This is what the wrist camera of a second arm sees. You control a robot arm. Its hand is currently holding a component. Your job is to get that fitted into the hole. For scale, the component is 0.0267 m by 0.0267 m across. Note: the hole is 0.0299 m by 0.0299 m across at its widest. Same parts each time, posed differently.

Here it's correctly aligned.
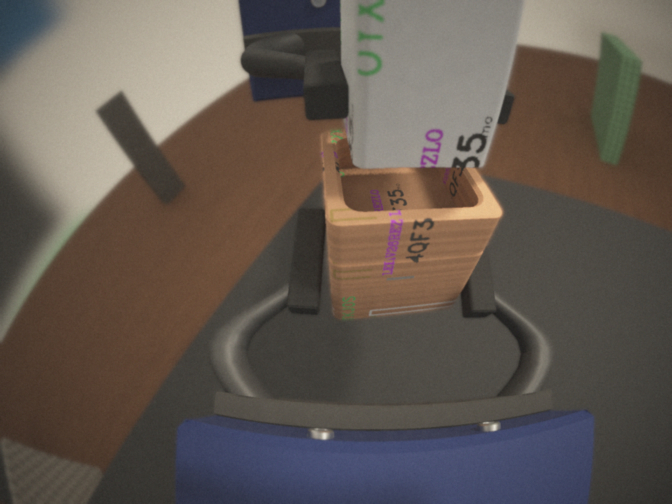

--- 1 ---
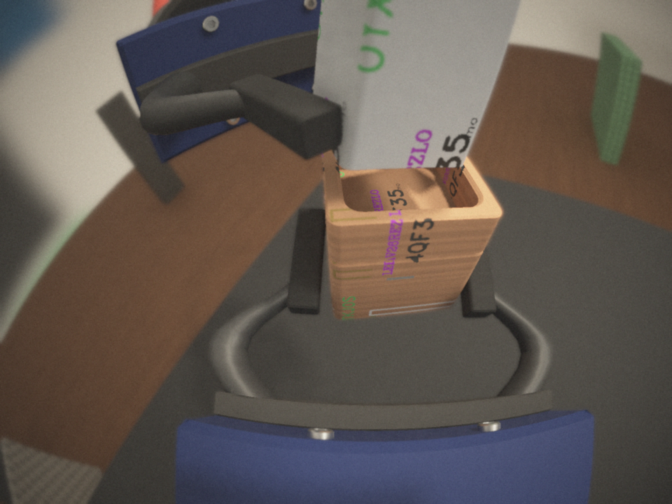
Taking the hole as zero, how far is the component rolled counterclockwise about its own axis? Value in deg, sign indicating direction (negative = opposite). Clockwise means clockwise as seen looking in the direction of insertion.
+11.2
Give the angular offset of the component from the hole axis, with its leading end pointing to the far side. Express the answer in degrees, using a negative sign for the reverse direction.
-2.2
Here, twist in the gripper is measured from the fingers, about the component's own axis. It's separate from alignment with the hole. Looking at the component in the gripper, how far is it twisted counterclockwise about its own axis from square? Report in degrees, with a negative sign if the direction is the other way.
-22.9
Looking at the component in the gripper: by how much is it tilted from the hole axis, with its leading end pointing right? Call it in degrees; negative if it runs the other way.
-6.8
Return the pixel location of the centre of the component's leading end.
(383, 133)
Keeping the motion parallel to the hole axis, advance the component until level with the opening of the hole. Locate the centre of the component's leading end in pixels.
(381, 165)

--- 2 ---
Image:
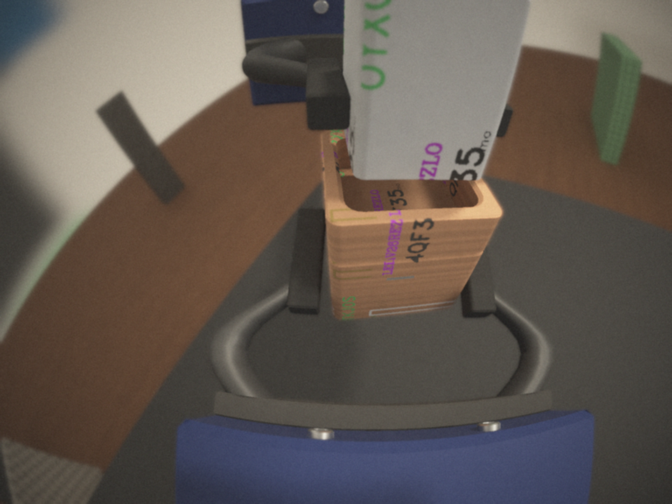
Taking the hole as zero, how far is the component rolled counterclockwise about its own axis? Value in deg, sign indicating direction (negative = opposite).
0.0
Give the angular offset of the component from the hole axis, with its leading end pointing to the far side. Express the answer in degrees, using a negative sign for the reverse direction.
-0.7
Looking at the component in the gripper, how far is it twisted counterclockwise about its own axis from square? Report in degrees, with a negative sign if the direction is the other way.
0.0
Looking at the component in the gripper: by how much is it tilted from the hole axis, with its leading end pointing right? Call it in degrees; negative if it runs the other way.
-1.4
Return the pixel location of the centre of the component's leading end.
(406, 144)
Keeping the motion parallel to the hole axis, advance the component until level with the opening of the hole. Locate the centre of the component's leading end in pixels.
(403, 165)

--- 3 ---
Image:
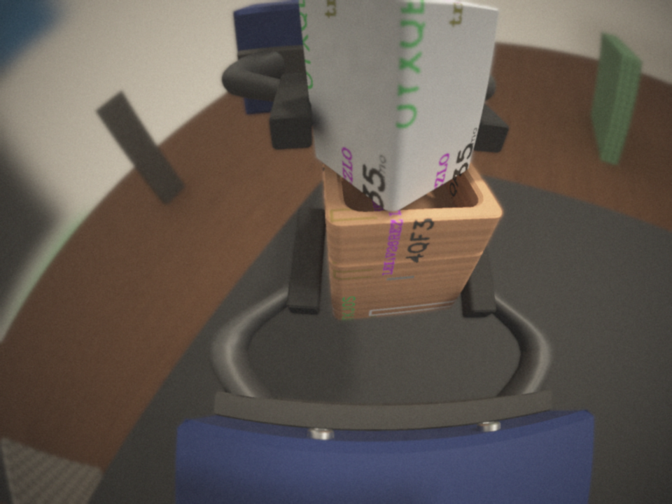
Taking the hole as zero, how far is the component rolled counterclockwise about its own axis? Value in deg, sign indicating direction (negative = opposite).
+31.8
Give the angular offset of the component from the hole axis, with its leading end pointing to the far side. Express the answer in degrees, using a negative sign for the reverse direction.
+0.7
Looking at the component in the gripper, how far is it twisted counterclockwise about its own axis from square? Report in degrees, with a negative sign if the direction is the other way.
+31.8
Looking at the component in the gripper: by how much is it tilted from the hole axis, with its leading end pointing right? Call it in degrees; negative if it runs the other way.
+2.0
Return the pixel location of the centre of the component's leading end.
(392, 159)
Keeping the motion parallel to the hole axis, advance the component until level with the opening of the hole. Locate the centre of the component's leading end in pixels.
(392, 164)

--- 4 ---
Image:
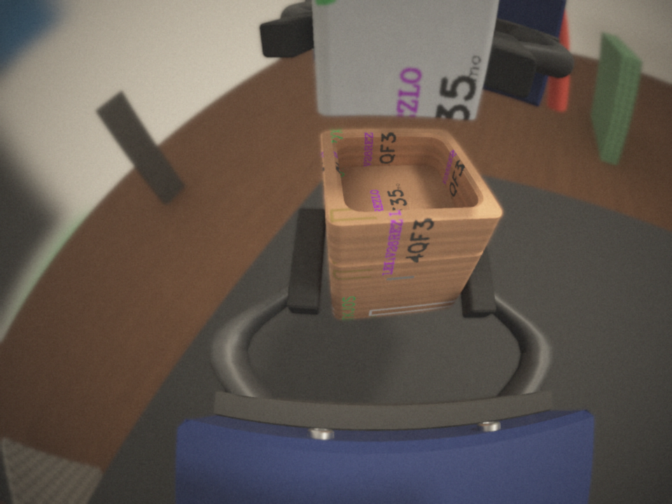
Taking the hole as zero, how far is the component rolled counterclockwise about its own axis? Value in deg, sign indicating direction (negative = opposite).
-2.1
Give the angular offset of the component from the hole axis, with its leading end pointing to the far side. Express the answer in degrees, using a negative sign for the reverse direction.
0.0
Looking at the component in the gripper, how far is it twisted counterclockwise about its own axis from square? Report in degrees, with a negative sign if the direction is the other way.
+24.7
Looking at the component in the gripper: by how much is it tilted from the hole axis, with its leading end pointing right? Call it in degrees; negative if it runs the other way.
0.0
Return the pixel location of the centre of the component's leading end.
(388, 88)
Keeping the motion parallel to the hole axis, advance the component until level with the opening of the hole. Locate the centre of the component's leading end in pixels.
(381, 167)

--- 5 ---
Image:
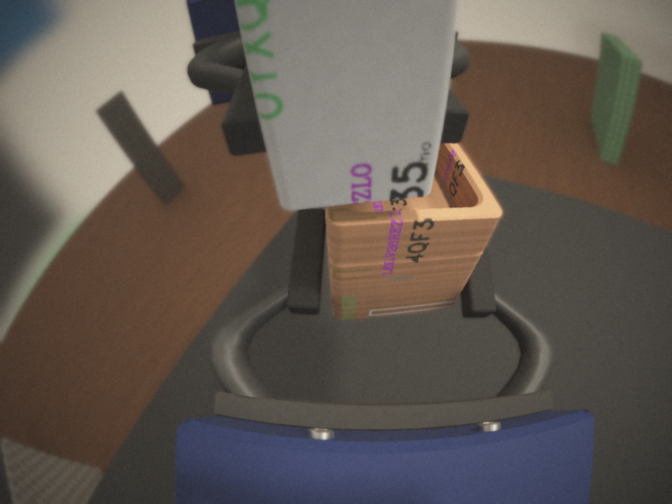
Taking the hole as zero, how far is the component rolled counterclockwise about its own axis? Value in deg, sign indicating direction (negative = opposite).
+1.0
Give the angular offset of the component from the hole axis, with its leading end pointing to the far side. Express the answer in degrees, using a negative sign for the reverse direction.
+2.0
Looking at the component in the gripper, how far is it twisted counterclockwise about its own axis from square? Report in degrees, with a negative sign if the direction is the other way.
0.0
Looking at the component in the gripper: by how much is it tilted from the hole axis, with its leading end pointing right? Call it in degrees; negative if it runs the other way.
+2.1
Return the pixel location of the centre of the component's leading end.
(349, 159)
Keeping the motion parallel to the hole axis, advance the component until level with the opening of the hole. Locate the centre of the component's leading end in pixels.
(348, 181)

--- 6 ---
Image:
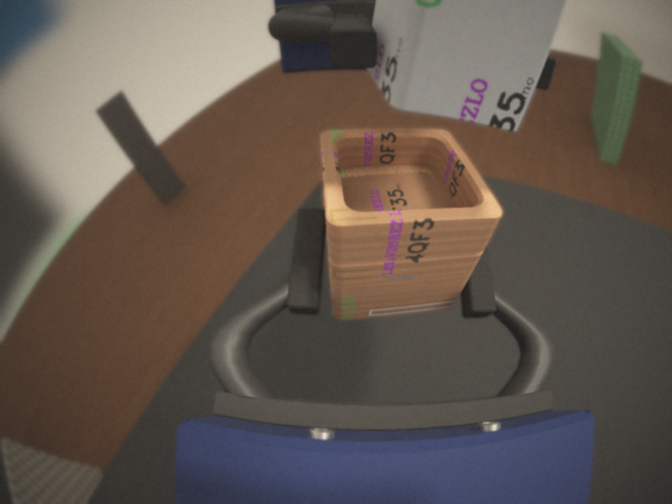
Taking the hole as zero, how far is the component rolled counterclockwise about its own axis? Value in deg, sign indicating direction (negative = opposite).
+1.2
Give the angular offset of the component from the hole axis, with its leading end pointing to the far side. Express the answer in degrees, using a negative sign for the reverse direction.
-2.3
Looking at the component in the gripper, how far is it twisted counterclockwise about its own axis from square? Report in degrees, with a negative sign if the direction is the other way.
+6.5
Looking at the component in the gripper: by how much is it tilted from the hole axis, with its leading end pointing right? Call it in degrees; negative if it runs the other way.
-6.7
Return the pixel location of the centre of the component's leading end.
(437, 92)
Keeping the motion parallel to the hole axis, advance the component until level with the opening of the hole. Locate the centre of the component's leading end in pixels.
(424, 162)

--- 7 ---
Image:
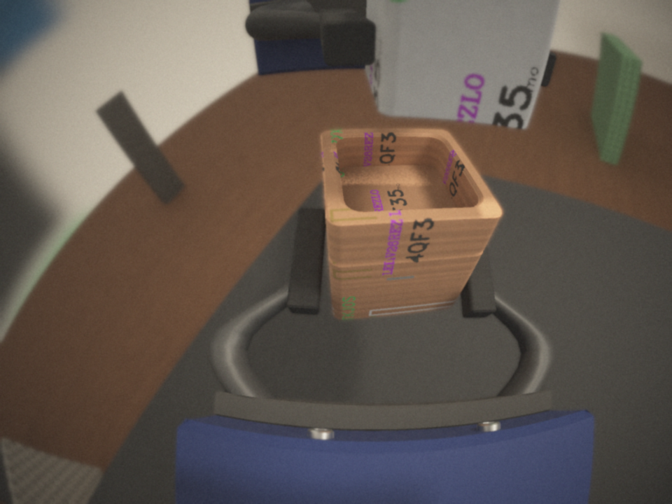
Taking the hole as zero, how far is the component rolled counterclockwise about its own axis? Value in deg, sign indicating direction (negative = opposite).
-3.8
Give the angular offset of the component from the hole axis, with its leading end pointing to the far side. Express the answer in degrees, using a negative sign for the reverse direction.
0.0
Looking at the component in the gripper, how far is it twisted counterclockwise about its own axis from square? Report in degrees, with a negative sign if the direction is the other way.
-3.8
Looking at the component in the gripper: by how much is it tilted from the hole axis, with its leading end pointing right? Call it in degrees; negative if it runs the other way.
0.0
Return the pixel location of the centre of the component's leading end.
(439, 92)
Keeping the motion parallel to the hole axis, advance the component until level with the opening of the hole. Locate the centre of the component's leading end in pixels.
(424, 172)
